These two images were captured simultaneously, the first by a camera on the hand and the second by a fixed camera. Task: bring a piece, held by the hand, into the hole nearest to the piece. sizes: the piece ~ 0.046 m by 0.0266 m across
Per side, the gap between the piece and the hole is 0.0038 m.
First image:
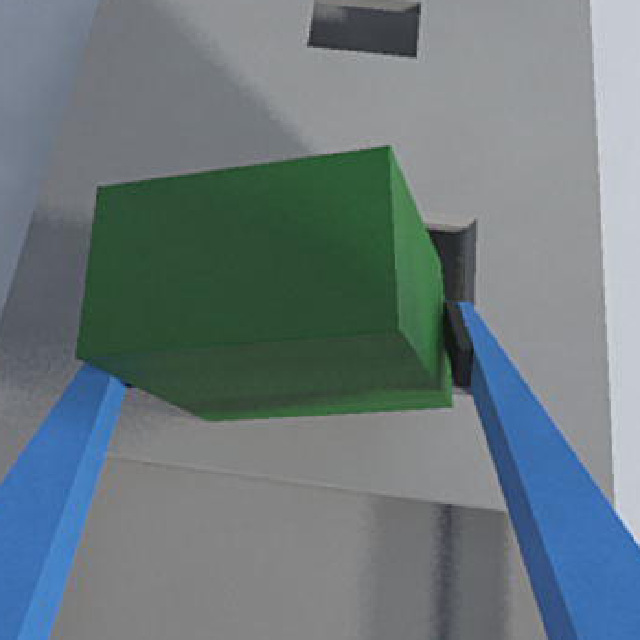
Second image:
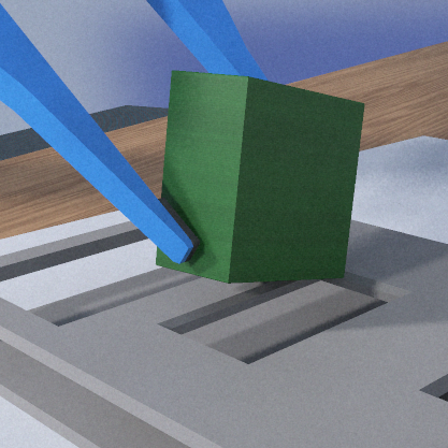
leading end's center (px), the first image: (325, 343)
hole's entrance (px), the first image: (334, 285)
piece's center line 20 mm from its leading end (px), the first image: (294, 312)
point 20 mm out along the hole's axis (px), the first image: (338, 248)
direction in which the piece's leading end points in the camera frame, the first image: [0.29, 0.46, 0.84]
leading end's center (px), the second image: (254, 272)
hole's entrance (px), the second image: (289, 307)
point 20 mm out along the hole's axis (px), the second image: (282, 236)
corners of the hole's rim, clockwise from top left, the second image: (166, 323), (319, 266), (403, 292), (249, 359)
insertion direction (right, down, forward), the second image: [0.02, 0.91, 0.40]
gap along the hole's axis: 6.7 mm
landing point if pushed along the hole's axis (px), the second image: (257, 294)
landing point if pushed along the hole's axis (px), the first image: (324, 352)
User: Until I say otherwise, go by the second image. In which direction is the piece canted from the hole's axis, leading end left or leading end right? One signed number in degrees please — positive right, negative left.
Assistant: -12
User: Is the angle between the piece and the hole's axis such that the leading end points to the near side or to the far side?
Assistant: near side
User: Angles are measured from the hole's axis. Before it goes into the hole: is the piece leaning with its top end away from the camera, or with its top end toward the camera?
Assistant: away
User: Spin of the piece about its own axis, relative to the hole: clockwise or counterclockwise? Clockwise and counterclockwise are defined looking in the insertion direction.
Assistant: counterclockwise
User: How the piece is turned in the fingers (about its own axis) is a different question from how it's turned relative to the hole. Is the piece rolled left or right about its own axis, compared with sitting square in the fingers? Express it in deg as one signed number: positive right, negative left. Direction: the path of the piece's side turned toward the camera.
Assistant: 0
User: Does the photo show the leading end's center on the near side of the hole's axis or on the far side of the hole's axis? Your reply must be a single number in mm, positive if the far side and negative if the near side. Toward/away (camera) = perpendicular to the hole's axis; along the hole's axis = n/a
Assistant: 11.4
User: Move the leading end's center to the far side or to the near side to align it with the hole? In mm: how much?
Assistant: 11.4 mm to the near side
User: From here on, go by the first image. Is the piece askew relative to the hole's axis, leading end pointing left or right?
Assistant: right
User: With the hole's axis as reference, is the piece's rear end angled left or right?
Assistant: left
